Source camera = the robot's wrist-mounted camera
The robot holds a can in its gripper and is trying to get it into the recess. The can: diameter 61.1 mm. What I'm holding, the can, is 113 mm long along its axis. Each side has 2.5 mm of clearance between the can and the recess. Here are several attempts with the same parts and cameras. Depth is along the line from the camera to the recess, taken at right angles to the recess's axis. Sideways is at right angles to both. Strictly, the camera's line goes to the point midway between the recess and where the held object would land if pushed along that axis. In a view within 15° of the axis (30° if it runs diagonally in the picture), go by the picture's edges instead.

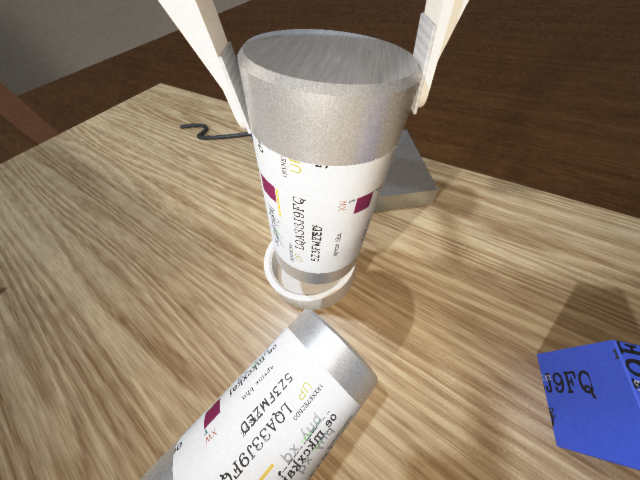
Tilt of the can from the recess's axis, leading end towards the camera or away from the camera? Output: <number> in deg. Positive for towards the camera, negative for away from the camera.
1
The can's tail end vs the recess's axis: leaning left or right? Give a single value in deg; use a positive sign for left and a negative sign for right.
-10
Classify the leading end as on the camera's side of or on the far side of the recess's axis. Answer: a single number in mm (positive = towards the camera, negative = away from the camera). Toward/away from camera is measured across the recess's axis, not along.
8.1
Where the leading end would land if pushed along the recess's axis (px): (320, 261)
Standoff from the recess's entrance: 20.7 mm

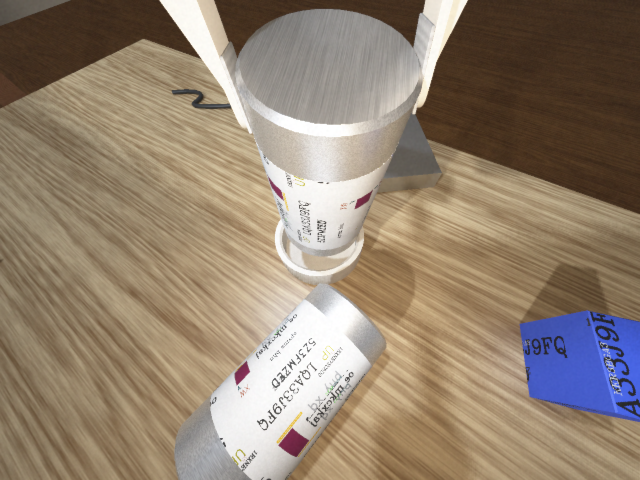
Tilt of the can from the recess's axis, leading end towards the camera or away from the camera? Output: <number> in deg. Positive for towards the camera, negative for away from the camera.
-7
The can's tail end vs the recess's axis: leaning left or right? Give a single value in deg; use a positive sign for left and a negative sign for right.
-3
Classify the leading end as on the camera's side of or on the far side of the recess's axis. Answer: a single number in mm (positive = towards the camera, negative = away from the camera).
-0.1
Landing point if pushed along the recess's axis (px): (323, 233)
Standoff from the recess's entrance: 19.1 mm

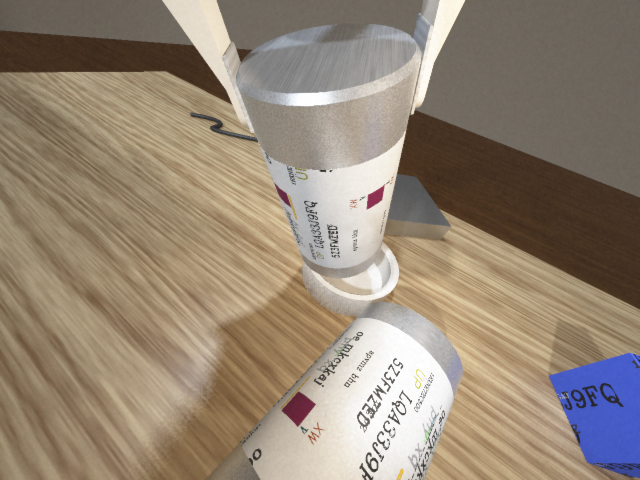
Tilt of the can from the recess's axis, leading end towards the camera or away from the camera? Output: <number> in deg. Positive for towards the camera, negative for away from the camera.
-17
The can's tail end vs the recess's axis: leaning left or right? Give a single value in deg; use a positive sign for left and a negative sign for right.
12
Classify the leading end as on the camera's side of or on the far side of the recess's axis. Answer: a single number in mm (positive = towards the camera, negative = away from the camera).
6.1
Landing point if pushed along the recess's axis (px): (334, 255)
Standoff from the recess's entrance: 15.4 mm
